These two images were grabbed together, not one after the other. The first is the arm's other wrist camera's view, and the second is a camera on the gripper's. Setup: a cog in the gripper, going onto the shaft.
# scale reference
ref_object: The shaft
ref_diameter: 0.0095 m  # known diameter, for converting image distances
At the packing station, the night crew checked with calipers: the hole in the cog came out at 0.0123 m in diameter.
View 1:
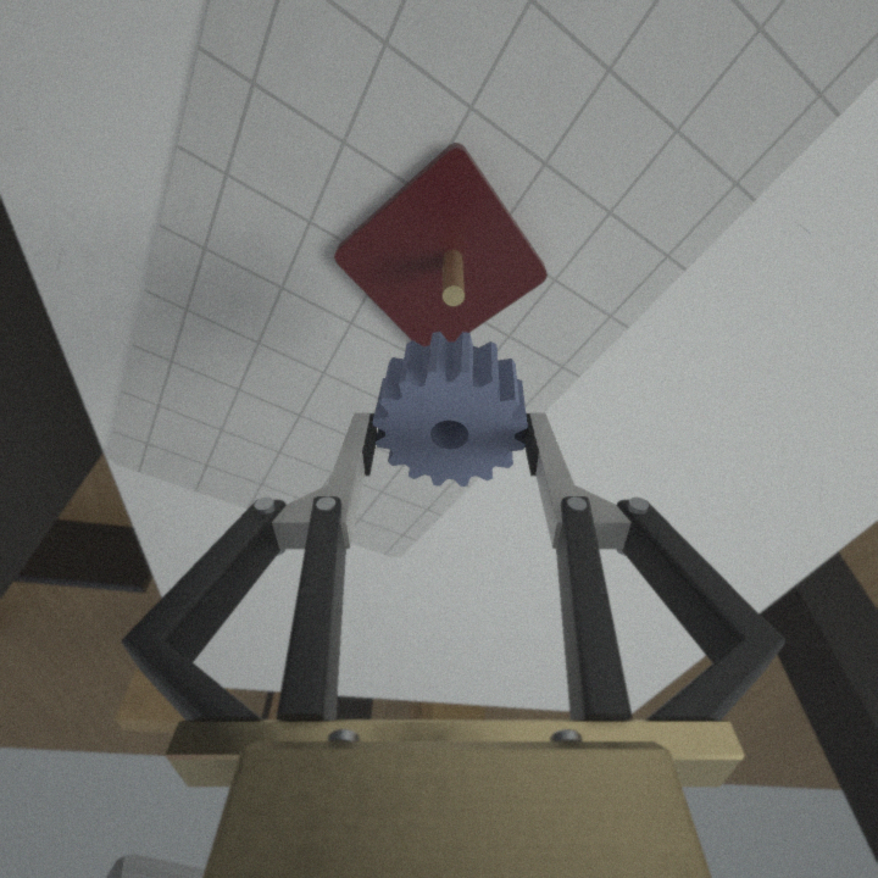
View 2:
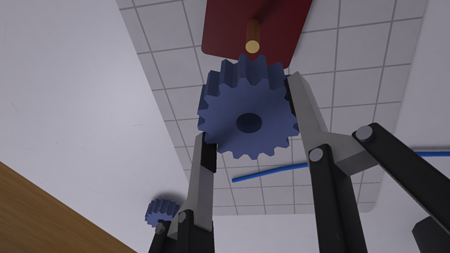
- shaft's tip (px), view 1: (453, 296)
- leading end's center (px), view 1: (452, 393)
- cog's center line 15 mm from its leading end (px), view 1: (450, 421)
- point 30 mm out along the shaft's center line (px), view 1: (454, 332)
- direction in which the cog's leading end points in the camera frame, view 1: [0.05, -0.68, 0.73]
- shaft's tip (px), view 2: (252, 46)
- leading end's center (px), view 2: (248, 96)
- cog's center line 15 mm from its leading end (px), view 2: (248, 114)
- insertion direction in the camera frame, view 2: [0.09, -0.65, 0.75]
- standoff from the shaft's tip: 64 mm
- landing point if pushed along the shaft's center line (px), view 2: (251, 42)
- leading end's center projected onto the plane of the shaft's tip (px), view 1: (450, 302)
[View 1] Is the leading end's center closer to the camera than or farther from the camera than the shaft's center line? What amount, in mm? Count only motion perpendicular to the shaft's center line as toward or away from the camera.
3 mm farther
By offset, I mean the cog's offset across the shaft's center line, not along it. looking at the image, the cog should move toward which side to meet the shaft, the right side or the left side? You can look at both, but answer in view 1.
the right side
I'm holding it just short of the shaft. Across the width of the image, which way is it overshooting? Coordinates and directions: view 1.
To the left.
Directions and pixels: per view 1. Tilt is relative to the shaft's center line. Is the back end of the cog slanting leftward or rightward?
It slants leftward.
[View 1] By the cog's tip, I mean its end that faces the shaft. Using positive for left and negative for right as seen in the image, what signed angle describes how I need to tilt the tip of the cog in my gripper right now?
3°
